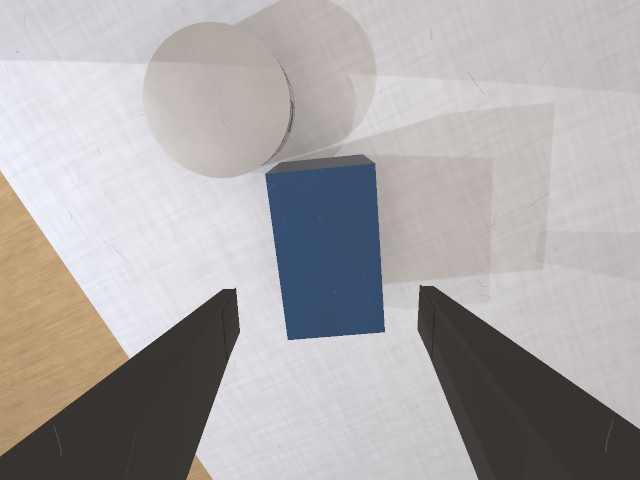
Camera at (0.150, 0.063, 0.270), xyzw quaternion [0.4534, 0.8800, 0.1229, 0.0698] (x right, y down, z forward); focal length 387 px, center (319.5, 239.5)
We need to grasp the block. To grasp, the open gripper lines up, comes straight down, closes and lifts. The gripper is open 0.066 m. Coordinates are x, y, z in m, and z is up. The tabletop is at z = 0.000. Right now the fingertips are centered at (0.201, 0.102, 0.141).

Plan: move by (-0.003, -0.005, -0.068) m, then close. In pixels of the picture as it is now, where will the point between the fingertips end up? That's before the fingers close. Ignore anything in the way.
(321, 241)

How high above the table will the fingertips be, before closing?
0.073 m

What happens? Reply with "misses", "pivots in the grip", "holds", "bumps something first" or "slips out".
misses
